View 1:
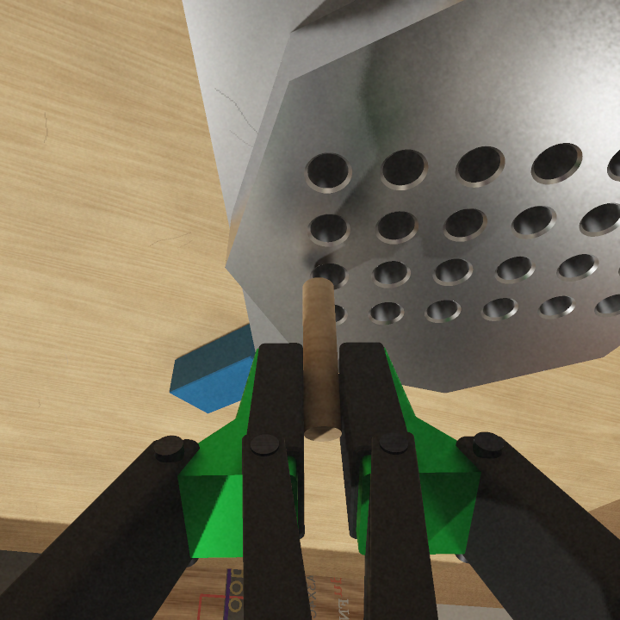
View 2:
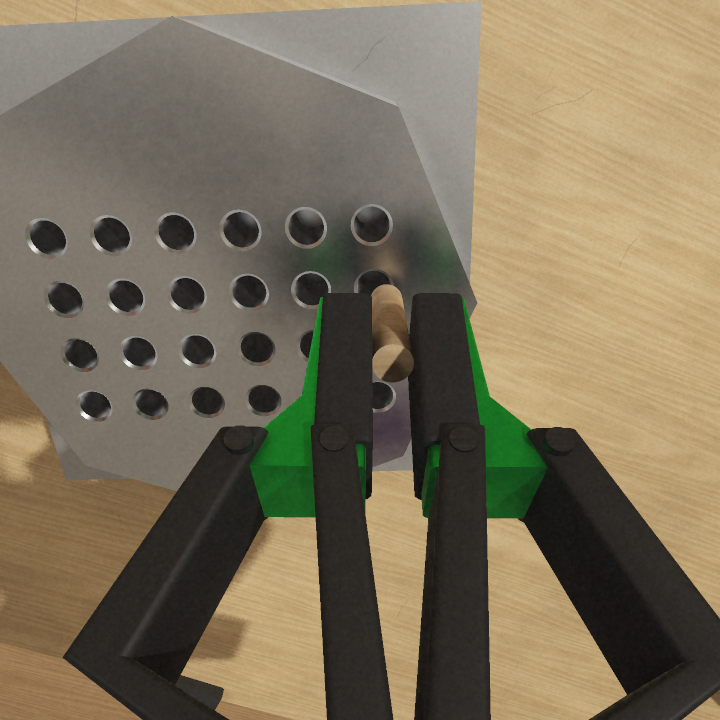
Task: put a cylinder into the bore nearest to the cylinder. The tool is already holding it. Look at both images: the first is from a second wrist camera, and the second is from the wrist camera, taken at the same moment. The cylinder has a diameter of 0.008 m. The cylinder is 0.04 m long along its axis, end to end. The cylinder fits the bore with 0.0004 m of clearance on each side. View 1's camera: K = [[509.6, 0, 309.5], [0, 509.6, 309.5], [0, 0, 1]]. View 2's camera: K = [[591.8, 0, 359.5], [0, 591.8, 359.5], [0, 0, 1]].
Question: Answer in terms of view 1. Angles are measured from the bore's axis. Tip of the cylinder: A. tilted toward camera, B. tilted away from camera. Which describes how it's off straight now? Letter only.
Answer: A
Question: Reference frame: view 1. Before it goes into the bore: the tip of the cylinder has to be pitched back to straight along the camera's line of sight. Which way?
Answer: Away from the lens
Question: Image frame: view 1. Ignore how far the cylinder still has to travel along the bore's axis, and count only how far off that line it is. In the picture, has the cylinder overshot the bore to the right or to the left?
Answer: It has overshot to the left.
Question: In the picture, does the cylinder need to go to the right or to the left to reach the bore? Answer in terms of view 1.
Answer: It needs to go to the right.
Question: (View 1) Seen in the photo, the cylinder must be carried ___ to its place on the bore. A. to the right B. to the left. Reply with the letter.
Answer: A
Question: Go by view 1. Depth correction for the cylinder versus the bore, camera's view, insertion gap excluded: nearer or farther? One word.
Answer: farther
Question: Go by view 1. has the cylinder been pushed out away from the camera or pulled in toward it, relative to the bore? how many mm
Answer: pulled in toward the camera, 1.5 mm
